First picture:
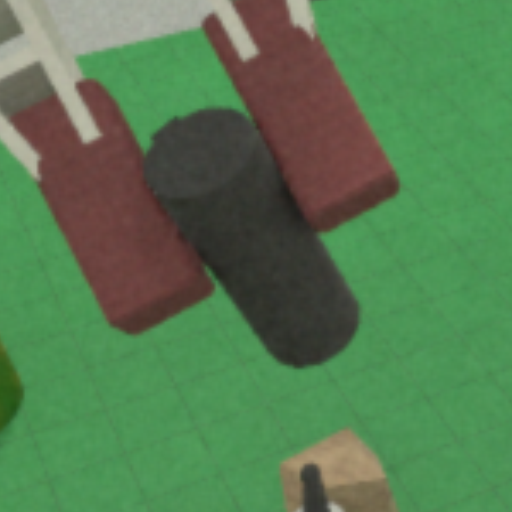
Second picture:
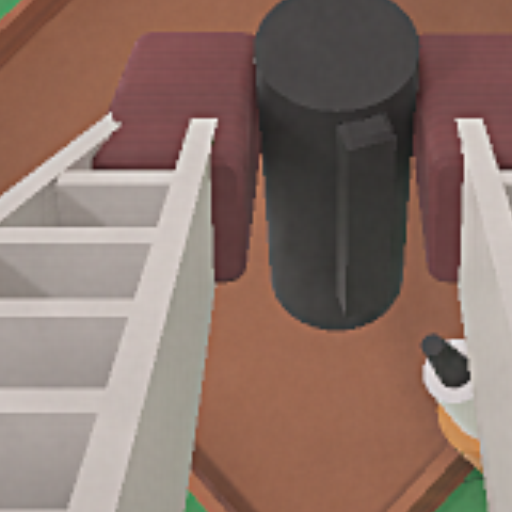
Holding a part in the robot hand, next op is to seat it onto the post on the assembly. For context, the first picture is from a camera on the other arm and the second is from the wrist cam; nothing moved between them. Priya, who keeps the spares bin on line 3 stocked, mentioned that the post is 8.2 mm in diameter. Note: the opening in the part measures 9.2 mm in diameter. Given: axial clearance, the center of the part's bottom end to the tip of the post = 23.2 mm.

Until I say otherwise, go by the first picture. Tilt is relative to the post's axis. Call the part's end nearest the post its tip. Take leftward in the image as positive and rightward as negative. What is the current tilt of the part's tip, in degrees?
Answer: -16°
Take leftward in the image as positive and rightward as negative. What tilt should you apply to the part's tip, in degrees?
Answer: 16°
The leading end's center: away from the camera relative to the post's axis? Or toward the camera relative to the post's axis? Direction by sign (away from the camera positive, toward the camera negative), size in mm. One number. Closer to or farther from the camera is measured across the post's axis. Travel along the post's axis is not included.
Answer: 0.6
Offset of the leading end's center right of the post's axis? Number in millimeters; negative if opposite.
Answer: 2.8
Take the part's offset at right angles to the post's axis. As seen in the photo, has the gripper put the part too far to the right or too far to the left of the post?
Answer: It has put it too far to the right.
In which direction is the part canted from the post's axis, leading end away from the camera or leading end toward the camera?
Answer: Away
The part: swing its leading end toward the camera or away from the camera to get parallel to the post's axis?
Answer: Toward
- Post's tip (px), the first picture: x=310, y=469
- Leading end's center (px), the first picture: x=313, y=325
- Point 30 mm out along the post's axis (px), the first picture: x=283, y=287
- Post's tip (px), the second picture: x=432, y=344
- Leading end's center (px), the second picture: x=336, y=273
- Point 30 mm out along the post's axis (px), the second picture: x=342, y=242
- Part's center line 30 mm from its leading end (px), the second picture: x=337, y=69
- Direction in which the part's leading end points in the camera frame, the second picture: [-0.01, 0.61, 0.79]
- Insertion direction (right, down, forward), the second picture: [0.31, 0.45, 0.84]
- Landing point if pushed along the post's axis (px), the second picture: x=406, y=348
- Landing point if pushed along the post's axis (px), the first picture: x=331, y=462
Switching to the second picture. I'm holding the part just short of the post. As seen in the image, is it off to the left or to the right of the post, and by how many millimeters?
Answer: To the left, 2.8 mm
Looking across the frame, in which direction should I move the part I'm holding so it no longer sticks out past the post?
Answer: To the right.
